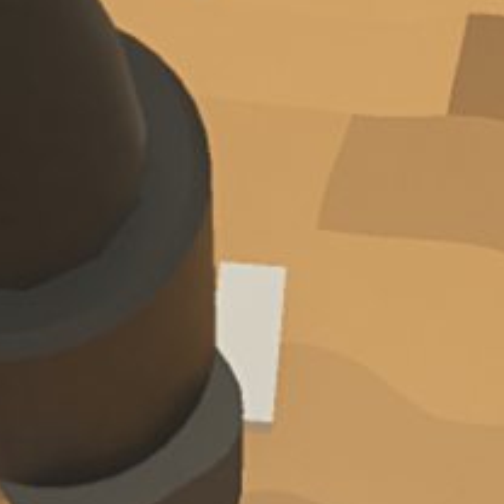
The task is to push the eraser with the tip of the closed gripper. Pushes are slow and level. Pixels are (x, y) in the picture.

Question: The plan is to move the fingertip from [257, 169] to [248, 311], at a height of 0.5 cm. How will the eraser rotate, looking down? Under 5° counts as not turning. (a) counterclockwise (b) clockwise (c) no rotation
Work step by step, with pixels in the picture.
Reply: In the picture, it goes mostly down.
The center of mass is at [245, 346].
The push's line passes through the center of mass.
Pushing down, through the center of mass, slides it with almost no turn.
Answer: c
